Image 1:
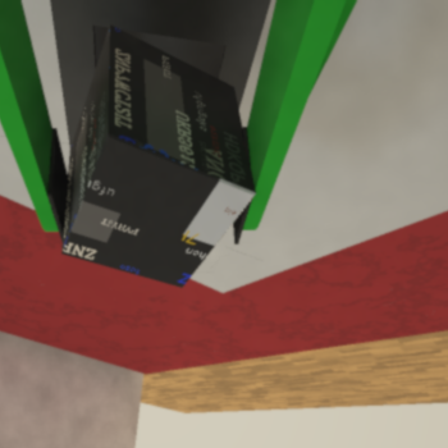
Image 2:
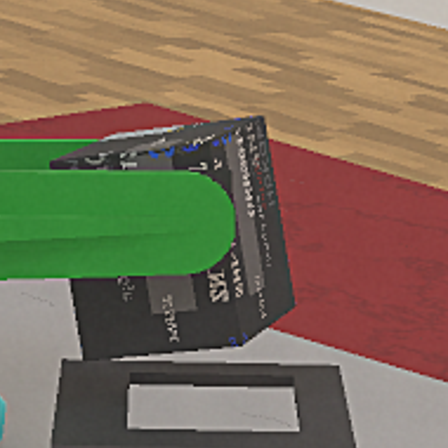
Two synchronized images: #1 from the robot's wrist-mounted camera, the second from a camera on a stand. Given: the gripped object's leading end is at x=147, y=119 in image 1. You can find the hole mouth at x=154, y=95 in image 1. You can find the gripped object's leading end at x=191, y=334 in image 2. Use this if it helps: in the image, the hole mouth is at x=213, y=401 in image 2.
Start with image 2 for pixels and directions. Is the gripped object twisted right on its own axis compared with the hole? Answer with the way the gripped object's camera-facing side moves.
no
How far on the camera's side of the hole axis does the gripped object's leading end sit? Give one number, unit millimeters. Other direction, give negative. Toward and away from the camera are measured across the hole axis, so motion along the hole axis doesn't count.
1.2
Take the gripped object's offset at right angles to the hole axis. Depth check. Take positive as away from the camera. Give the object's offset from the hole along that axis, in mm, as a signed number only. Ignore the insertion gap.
-1.2
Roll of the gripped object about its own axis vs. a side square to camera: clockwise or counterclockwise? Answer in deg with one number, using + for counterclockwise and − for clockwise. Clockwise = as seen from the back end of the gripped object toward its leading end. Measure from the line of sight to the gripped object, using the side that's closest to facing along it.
-22
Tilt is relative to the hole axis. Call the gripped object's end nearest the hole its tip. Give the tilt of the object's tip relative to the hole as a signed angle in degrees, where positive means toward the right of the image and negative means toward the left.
+11°
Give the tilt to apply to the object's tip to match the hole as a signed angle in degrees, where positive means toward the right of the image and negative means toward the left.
-11°
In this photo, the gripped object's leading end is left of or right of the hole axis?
left
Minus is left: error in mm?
-5.2 mm
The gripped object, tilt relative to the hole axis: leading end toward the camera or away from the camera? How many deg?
7° toward
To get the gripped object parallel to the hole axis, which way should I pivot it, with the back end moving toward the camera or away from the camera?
toward
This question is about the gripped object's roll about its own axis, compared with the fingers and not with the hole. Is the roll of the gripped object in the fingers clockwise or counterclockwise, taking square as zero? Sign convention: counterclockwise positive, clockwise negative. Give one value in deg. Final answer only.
-25
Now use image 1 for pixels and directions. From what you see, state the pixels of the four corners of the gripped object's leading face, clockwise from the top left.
x=111, y=26, x=231, y=86, x=173, y=187, x=71, y=148
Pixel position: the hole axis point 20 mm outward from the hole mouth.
x=148, y=145
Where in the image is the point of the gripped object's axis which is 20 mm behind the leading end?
x=149, y=163
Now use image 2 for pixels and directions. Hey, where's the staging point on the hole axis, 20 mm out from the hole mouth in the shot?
x=216, y=314
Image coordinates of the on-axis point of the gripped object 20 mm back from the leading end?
x=176, y=245
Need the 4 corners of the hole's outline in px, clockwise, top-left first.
x=129, y=372, x=293, y=375, x=302, y=431, x=126, y=428
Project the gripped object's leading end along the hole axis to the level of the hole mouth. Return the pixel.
x=189, y=402
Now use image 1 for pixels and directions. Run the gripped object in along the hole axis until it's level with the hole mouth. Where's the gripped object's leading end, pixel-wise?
x=152, y=80
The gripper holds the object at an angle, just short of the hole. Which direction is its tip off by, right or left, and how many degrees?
Left, 6 degrees
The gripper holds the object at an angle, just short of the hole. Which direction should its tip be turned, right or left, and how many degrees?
Right, 6 degrees
